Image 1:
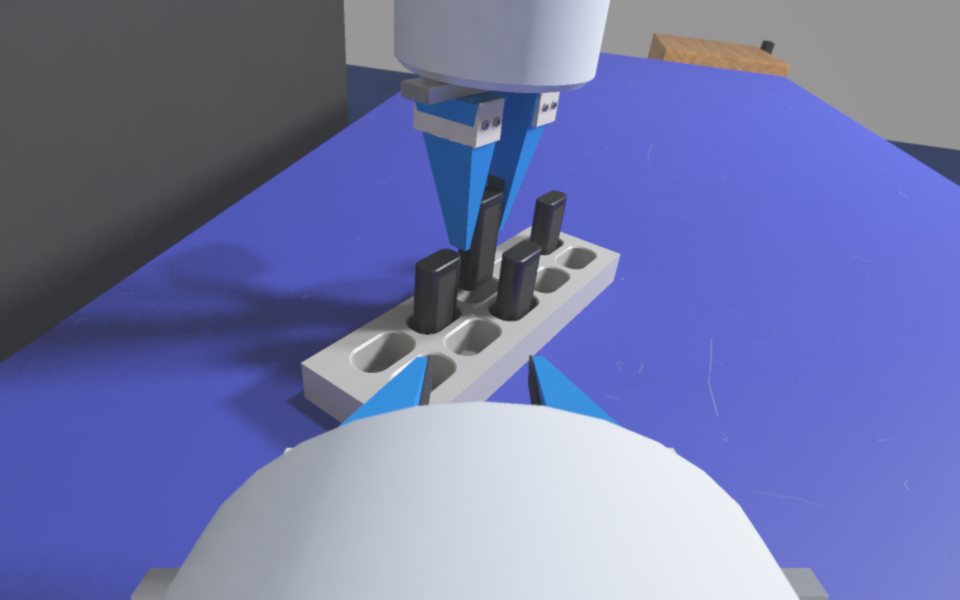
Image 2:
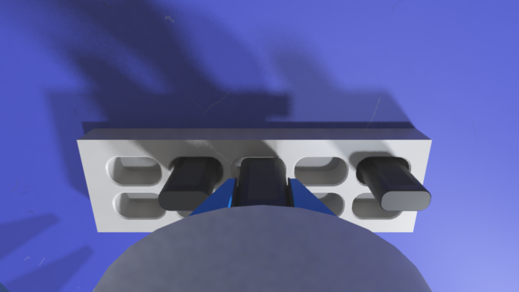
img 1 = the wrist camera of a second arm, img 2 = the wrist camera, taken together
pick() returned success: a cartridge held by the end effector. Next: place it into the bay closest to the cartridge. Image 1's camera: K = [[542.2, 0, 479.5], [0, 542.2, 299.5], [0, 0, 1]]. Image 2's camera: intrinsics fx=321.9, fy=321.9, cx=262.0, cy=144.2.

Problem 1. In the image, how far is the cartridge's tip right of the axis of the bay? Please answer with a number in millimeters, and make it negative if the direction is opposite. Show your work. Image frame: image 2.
Tip at (262, 166), bay at (258, 171)
Gap along the axis ≈ 1.8 mm
Pushed straight in, it lands at (262, 165)
Its miss has a component of 3.9 px right
Scale that way ≈ 1.78 px/mm
Offset = 3.9 / 1.78 = 2.2 mm
=> 2.2
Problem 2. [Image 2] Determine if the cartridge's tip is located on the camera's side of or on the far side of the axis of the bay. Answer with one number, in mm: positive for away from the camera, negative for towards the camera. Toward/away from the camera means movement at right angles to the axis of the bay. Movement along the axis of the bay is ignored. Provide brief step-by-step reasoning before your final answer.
Image 2: tip at (262, 166), bay at (258, 171)
Image 1: tip at (474, 280), bay at (477, 288)
Let g be the gap along the axis, d the offset away from image 2's camera, and s the offset to the right in image 2
s ≈ 2.2 mm
In image 2 it looks -2.8 mm out along the axis: 0.45 g + 0.9 d - 0.01 s = -2.8
In image 1 it looks 3.6 mm out along the axis: 0.85 g - 0.29 d + 0.44 s = 3.6
Solving: g = 1.7 mm, d = -4.0 mm
=> -4.0
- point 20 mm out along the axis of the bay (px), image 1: (481, 254)
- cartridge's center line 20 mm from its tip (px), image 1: (477, 247)
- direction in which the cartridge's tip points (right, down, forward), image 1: [-0.10, 0.83, 0.55]
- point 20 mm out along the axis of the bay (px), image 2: (258, 189)
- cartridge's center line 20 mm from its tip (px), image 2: (262, 184)
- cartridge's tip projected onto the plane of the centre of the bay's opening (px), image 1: (474, 283)
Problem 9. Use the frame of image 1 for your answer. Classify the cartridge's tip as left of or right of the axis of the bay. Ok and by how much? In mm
2.1 mm left
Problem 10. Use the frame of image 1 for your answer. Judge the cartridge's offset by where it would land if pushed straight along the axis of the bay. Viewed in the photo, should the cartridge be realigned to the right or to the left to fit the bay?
Right
